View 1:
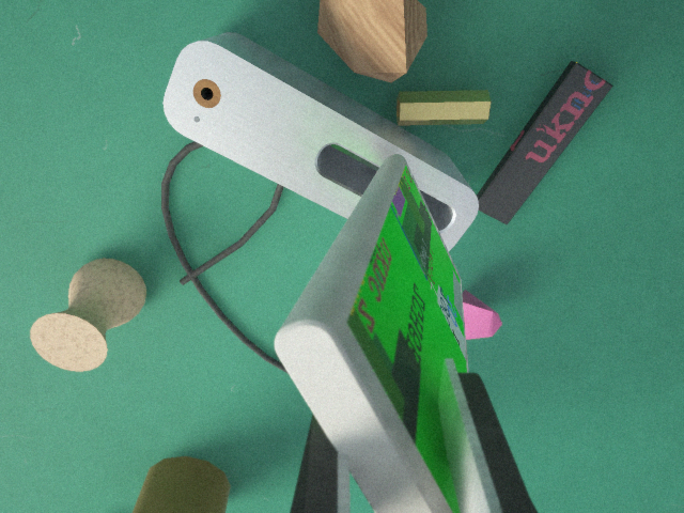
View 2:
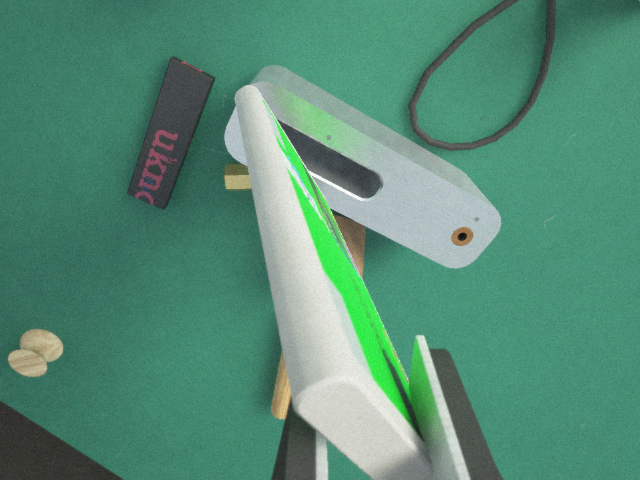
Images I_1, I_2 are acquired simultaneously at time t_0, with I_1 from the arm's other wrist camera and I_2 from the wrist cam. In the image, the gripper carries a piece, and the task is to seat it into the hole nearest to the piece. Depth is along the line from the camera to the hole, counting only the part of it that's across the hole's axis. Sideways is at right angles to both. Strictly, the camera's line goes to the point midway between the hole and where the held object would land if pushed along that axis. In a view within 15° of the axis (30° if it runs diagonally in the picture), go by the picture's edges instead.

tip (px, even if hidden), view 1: [422, 224]
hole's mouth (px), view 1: [387, 190]
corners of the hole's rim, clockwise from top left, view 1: [327, 139], [458, 211], [440, 236], [312, 168]
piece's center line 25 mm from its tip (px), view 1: [419, 249]
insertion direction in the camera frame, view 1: [0.00, -0.49, 0.87]
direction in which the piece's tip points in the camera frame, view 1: [0.21, -0.38, 0.90]
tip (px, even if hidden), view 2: [284, 153]
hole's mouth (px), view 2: [316, 158]
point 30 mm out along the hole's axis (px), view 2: [316, 187]
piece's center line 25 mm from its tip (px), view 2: [296, 186]
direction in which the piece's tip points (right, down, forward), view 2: [-0.21, -0.58, 0.79]
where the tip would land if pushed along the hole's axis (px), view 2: [286, 141]
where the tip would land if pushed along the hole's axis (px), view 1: [416, 207]
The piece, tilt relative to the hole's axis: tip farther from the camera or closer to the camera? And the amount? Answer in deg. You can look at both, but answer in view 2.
5° closer
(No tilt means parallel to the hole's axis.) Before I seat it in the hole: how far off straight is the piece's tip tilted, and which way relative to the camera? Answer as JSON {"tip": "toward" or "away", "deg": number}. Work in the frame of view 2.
{"tip": "toward", "deg": 5}
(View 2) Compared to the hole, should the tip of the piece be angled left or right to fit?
Right.
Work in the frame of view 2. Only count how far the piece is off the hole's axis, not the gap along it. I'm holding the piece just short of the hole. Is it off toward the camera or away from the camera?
It's off toward the camera.
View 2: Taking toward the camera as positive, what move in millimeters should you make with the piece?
-5.7 mm
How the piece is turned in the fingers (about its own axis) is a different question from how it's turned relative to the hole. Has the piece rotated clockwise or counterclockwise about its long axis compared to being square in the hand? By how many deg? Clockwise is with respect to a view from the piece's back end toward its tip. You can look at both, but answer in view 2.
28° counterclockwise
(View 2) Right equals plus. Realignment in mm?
12.4 mm
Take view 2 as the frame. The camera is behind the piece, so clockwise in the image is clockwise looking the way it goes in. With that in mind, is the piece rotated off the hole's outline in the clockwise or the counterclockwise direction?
It's rotated off in the clockwise direction.
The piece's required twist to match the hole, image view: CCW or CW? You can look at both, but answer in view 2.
CCW
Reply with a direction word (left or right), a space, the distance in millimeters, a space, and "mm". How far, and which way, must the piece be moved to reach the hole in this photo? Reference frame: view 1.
left 8.5 mm
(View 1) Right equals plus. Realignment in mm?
-8.5 mm
